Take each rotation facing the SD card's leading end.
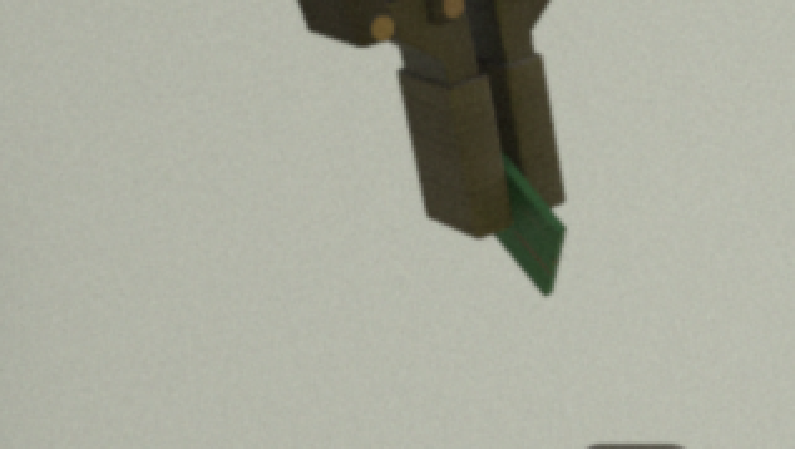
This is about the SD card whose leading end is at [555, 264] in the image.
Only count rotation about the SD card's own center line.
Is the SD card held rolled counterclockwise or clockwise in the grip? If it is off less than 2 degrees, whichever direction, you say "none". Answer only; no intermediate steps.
Counterclockwise
